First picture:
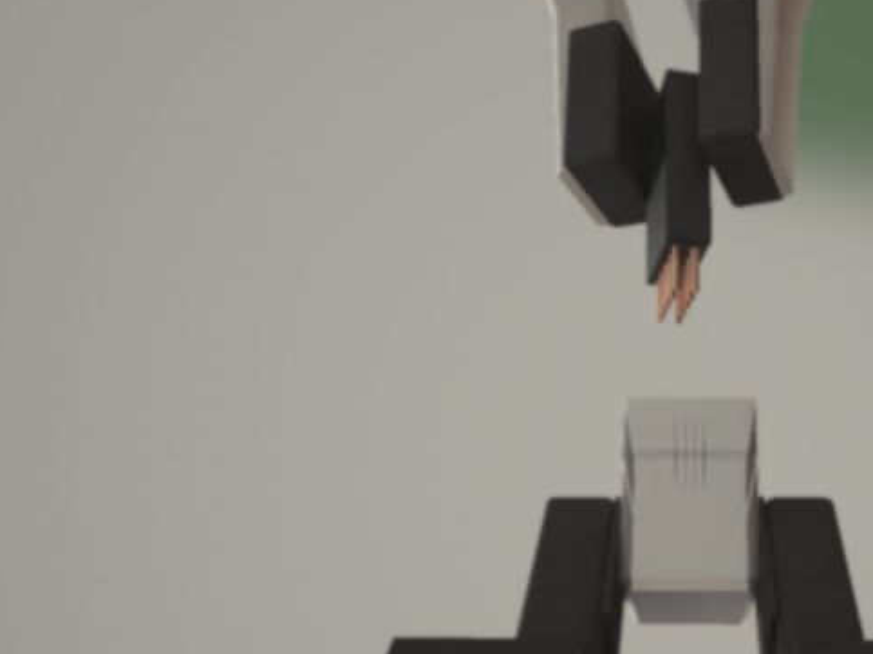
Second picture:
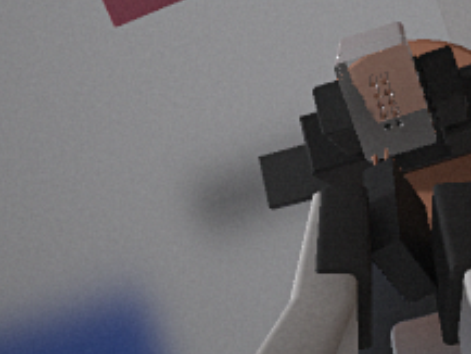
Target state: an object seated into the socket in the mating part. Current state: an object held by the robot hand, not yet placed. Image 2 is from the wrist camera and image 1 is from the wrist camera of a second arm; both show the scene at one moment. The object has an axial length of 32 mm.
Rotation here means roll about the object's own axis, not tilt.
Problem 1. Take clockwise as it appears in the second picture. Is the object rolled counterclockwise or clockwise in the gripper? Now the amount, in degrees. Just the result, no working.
Counterclockwise, 30.6°
